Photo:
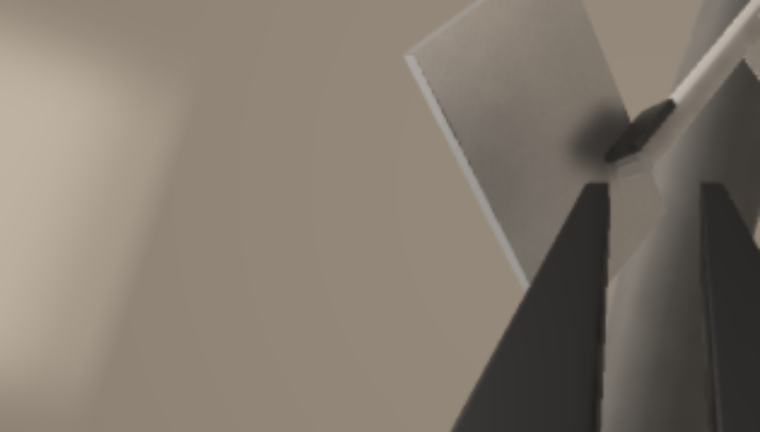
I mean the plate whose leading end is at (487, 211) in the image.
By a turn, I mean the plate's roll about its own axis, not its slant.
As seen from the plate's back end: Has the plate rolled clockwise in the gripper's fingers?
No
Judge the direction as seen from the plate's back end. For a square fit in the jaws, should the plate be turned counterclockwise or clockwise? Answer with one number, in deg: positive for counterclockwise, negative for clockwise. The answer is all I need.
-19
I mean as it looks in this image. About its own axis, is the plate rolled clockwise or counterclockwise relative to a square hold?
Clockwise
